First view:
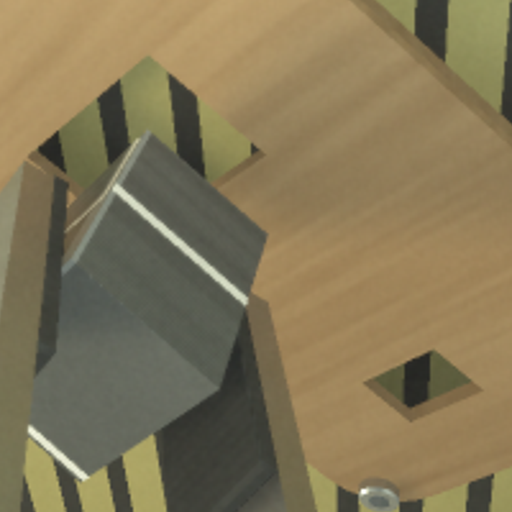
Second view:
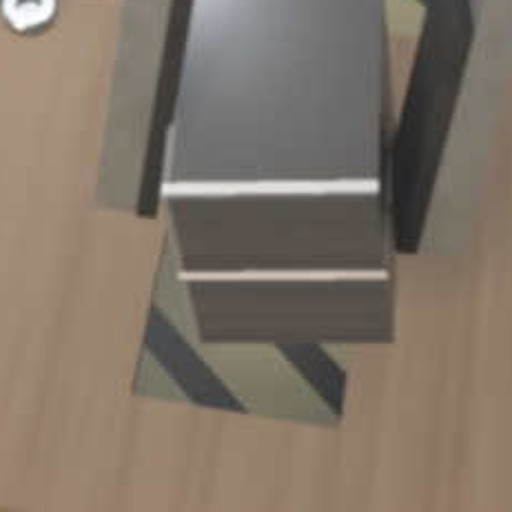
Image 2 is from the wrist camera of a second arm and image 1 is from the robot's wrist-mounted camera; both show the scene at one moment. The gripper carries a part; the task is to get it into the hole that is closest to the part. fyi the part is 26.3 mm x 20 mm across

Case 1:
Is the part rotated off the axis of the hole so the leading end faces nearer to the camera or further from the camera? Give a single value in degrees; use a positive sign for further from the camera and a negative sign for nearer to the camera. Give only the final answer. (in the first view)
4
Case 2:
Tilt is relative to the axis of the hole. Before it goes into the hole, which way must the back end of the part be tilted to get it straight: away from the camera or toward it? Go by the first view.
The back end must be tilted 4° away from the camera.
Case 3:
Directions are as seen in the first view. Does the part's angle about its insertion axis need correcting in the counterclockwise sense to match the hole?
No.
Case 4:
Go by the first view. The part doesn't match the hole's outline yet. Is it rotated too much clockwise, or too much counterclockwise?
It's rotated too much counterclockwise.
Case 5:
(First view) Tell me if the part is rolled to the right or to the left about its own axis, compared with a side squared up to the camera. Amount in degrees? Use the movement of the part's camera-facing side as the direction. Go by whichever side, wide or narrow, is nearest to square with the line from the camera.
Right, 17 deg
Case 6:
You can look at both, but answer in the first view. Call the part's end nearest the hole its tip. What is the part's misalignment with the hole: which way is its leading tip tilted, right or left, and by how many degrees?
Right, 8 degrees
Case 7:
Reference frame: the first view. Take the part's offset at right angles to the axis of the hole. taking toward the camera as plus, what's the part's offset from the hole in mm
-1.4 mm
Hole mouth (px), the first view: [141, 156]
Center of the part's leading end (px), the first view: [147, 234]
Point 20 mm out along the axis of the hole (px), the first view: [107, 263]
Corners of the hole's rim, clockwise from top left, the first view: [26, 156], [148, 54], [266, 155], [135, 244]
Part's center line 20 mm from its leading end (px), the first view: [91, 348]
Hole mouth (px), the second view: [255, 296]
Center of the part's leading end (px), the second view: [299, 234]
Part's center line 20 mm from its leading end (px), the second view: [280, 114]
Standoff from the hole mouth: 12.2 mm
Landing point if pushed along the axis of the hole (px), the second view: [292, 298]
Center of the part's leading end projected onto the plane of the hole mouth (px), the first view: [165, 171]
